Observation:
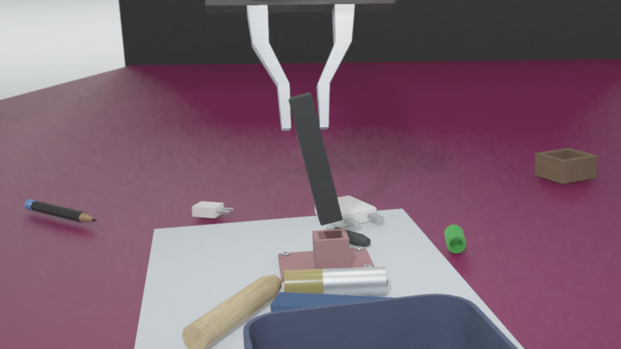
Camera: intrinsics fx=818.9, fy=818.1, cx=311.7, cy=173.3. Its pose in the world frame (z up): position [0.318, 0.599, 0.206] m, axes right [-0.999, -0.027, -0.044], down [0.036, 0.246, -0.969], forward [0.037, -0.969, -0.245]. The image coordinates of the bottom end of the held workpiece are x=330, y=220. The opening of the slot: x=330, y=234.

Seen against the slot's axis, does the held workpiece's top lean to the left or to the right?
Left
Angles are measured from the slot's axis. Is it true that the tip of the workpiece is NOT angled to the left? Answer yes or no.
yes
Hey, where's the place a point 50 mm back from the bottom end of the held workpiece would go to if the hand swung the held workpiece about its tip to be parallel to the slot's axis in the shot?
x=328, y=148
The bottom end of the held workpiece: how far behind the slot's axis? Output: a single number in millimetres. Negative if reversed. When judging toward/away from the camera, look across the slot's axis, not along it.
-6.0
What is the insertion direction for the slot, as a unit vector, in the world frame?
[0.00, 0.00, -1.00]
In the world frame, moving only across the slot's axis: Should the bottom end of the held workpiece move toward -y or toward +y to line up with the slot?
-y
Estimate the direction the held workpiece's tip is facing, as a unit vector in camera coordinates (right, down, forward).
[0.24, 0.95, 0.18]
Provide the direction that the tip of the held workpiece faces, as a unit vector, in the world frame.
[-0.20, 0.05, -0.98]
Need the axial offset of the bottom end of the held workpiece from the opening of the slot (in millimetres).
12.1 mm
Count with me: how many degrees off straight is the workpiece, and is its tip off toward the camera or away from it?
3 degrees, toward the camera.
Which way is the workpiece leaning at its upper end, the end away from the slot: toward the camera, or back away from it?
Back away from it
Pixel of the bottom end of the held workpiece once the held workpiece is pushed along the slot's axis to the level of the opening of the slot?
x=331, y=237
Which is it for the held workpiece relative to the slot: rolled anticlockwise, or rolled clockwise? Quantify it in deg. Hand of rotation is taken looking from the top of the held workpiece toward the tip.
0°
